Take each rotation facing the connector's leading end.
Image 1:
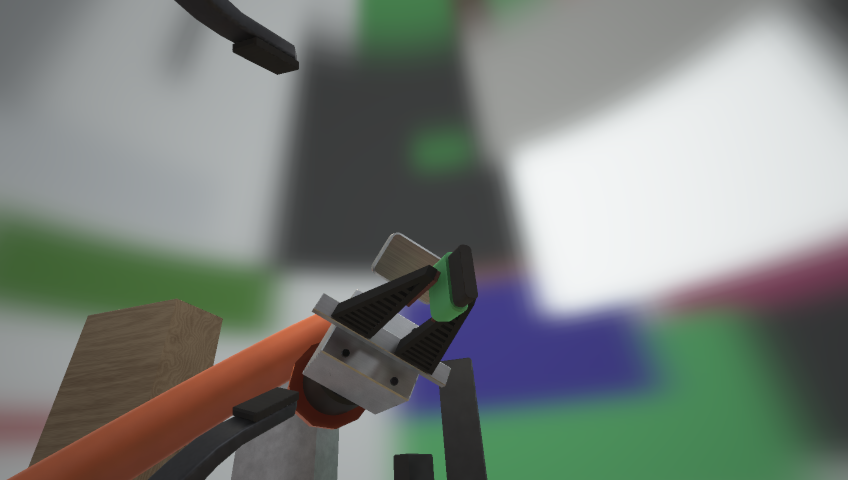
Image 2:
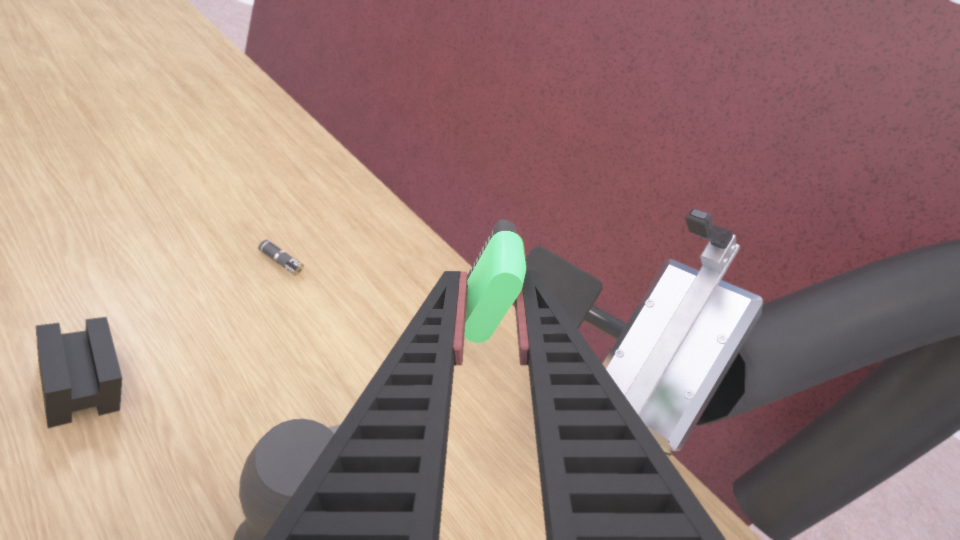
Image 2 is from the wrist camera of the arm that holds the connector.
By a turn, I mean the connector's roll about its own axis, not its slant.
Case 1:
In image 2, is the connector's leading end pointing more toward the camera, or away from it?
away

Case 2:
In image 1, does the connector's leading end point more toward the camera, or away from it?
toward

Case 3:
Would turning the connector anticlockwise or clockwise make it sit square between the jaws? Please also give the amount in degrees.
27° clockwise
